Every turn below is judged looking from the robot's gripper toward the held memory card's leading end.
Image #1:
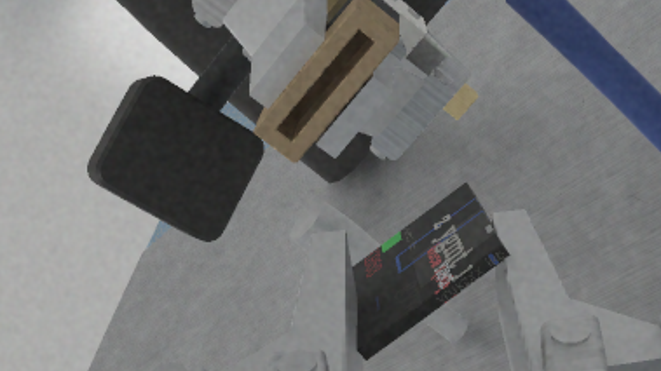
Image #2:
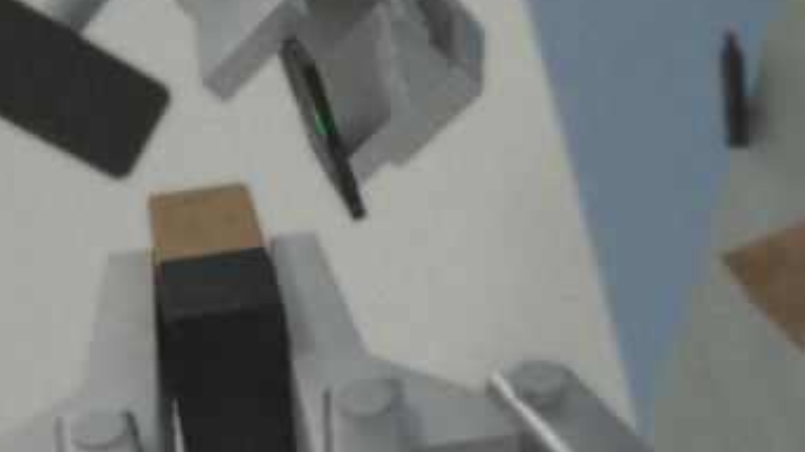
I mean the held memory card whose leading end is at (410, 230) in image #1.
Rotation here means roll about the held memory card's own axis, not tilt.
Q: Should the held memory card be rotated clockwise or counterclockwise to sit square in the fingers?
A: Clockwise
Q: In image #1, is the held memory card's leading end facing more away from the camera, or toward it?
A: Away
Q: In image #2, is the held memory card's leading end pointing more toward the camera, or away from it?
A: Toward
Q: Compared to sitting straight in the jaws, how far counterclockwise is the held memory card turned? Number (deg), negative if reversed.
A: 30
